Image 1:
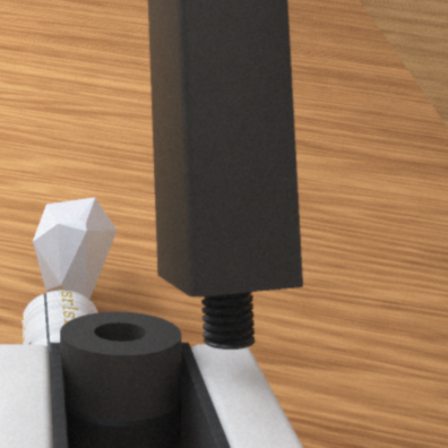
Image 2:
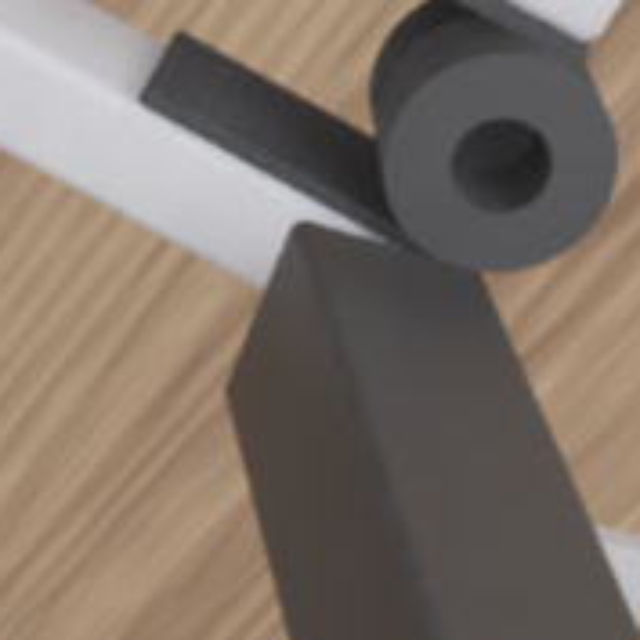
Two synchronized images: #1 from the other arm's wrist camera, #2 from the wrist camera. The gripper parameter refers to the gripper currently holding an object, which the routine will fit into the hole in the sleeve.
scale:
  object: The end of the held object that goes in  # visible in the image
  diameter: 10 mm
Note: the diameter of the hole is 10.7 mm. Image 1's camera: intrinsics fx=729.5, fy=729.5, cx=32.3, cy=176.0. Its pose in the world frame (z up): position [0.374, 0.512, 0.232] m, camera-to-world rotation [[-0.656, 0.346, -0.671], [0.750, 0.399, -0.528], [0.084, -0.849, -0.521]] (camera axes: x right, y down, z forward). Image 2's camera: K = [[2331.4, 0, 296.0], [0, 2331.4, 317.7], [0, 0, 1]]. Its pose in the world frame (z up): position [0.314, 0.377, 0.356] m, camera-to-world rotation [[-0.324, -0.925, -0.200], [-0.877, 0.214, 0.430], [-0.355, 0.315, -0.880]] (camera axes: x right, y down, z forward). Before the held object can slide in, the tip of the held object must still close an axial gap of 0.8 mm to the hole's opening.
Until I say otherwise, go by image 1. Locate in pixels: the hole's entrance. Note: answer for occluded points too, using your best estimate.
(120, 331)
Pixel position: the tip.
(228, 342)
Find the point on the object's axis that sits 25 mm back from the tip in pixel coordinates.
(223, 213)
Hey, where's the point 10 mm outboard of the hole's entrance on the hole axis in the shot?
(120, 284)
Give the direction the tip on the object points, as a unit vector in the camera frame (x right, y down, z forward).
[0.06, 1.00, 0.07]
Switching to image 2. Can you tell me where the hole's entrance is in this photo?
(501, 166)
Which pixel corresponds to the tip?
(337, 288)
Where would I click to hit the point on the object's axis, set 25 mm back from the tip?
(374, 395)
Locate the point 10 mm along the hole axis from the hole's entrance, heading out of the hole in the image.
(513, 203)
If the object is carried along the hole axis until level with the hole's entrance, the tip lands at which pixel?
(336, 285)
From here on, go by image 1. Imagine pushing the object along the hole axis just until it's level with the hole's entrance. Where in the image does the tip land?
(228, 346)
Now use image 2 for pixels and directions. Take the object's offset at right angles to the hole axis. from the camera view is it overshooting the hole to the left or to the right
to the left
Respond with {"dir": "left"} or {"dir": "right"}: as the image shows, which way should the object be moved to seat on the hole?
{"dir": "right"}
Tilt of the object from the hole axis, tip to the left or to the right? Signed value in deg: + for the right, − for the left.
-5
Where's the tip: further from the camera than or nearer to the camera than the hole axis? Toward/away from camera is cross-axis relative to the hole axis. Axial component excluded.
further
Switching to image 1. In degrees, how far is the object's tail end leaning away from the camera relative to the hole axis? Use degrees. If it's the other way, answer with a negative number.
4
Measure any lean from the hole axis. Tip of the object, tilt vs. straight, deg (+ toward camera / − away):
4°
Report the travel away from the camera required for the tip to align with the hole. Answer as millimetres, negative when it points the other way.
4.8
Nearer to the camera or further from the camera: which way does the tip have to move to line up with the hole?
further
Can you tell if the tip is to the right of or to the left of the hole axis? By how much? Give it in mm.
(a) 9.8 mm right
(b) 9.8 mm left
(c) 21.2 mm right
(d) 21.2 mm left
c
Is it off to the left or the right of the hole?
right
